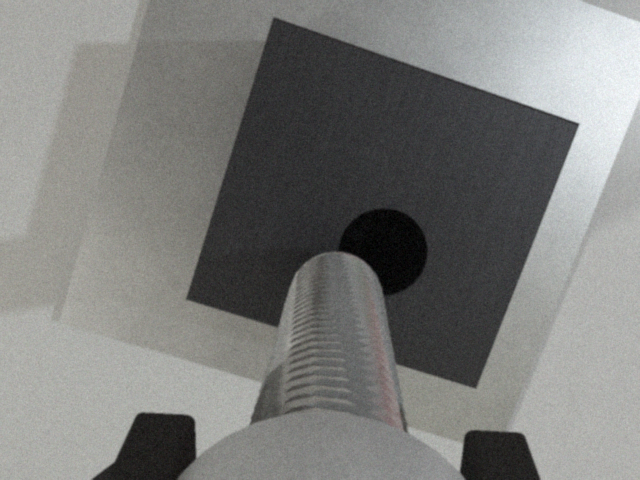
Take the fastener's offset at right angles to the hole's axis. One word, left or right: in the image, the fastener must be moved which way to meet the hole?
right
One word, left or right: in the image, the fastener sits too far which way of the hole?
left
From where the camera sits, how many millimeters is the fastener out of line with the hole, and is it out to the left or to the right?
11.4 mm, to the left
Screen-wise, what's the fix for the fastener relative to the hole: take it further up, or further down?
Take it further up on the screen.
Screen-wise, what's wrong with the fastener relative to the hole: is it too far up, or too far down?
It's too far down on the screen.
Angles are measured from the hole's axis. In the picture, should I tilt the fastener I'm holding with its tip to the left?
Yes
